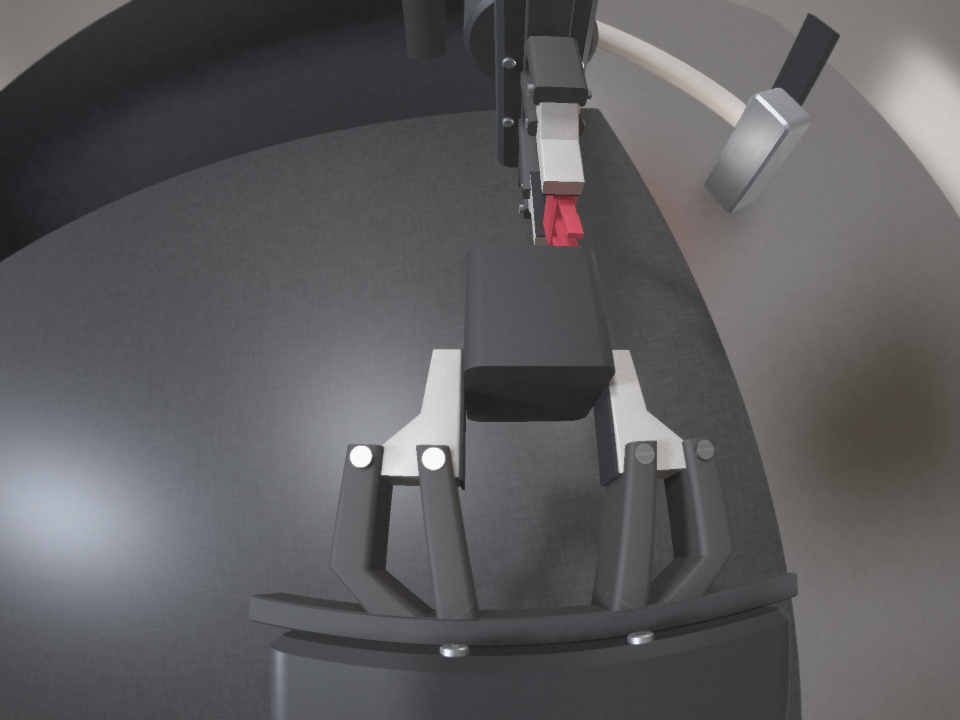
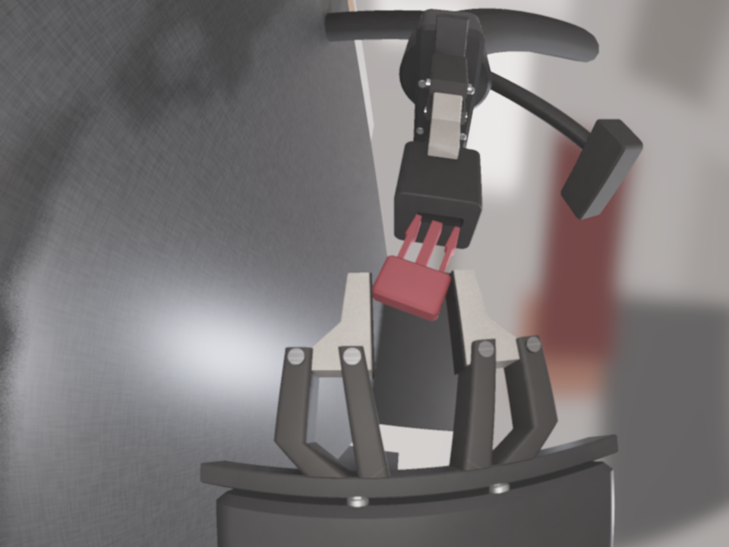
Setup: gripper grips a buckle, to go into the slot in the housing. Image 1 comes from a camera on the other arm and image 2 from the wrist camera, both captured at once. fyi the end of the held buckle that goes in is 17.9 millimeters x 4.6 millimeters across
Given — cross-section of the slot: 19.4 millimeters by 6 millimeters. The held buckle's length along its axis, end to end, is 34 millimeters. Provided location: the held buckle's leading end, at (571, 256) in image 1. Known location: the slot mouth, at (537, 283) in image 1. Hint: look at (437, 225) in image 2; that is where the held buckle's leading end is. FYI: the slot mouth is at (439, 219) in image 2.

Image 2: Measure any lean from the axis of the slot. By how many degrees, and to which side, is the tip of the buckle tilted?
13° to the right

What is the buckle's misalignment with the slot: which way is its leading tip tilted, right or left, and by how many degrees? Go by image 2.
Right, 13 degrees

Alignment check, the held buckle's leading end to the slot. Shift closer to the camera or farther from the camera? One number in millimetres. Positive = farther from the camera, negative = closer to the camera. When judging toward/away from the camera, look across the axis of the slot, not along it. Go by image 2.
11

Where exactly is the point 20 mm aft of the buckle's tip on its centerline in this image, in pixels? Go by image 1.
(562, 220)

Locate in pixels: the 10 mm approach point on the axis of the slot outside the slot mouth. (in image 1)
(535, 255)

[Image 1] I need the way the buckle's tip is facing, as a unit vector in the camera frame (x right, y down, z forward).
[-0.01, 0.77, -0.64]

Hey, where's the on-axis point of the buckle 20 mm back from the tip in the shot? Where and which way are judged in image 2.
(418, 270)

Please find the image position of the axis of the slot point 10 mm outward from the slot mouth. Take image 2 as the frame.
(437, 240)

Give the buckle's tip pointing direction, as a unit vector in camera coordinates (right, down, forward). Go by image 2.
[0.42, -0.81, 0.42]

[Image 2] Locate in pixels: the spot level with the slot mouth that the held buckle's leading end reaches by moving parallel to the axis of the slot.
(439, 201)

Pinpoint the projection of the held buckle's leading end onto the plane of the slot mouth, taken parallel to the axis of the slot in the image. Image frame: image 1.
(576, 287)

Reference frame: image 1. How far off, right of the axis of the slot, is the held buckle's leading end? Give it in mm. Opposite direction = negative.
10
